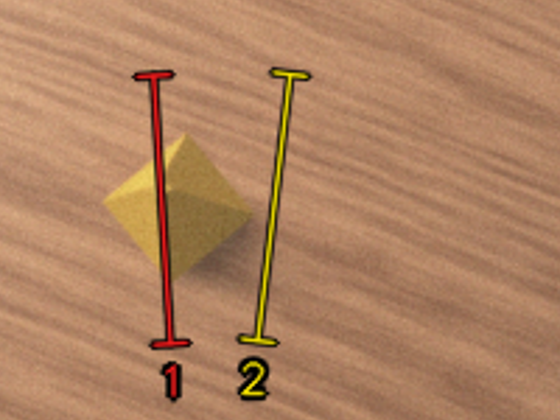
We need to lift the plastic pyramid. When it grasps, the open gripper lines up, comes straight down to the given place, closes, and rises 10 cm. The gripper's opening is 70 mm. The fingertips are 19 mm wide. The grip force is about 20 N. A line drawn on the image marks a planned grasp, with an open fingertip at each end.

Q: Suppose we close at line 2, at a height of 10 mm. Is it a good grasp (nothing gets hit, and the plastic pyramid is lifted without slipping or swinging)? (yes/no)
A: no
